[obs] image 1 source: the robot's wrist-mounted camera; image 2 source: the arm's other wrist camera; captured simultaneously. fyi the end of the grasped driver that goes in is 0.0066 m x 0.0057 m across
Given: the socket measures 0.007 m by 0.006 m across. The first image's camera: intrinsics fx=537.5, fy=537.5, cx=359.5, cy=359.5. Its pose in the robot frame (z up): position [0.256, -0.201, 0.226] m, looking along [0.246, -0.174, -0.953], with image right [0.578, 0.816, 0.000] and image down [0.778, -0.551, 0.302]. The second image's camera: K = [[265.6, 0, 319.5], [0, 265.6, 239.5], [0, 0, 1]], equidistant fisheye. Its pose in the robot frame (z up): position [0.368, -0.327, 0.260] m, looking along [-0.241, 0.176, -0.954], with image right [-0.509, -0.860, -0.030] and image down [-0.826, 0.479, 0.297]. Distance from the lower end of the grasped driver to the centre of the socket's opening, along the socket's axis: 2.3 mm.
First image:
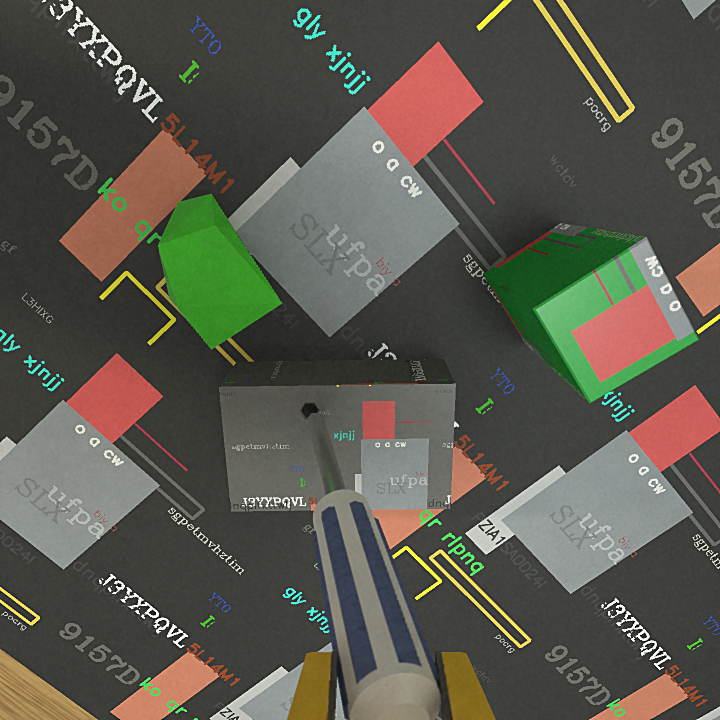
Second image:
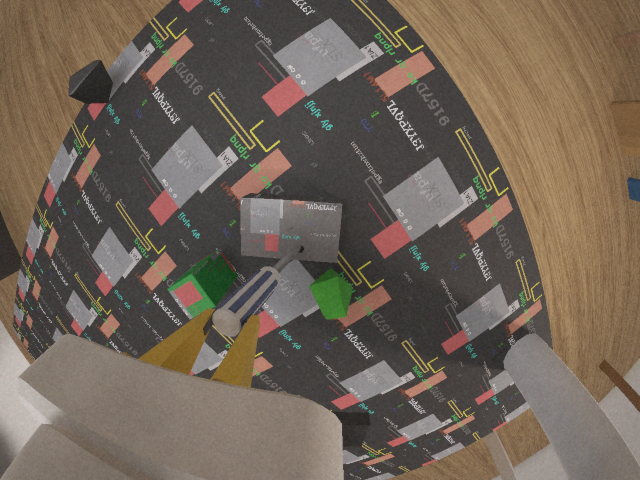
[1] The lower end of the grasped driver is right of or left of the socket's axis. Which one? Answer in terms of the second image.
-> Left
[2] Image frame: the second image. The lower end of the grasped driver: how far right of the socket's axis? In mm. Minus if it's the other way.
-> -2.8
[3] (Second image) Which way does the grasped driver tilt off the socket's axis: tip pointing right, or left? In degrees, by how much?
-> Right, 10°
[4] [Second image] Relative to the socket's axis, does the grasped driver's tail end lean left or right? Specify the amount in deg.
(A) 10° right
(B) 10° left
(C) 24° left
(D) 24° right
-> B
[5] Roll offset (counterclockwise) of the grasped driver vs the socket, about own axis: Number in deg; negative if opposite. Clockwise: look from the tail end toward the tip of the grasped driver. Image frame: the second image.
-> -1
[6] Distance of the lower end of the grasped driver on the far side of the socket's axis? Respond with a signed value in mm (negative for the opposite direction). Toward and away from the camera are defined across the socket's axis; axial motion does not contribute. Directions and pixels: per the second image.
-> -1.9
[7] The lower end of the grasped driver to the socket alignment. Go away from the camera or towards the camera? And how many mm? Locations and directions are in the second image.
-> Away, 1.9 mm
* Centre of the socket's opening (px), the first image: (309, 411)
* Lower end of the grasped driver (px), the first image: (315, 419)
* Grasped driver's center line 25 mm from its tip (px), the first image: (323, 448)
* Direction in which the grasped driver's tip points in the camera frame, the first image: [-0.19, -0.29, 0.94]
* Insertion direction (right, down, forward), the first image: [0.00, -0.30, 0.95]
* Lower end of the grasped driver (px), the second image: (297, 247)
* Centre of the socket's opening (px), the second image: (300, 249)
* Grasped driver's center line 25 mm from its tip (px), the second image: (288, 256)
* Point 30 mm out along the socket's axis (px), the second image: (296, 261)
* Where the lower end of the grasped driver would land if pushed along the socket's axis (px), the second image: (298, 246)
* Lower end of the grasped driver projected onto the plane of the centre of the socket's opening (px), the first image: (315, 417)
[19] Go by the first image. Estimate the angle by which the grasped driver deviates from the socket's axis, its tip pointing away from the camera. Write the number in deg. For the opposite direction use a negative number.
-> 3
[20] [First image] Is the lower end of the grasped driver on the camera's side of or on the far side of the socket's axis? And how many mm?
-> Far side, 2.0 mm
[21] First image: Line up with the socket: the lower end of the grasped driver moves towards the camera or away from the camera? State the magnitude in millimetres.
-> Towards, 2.0 mm
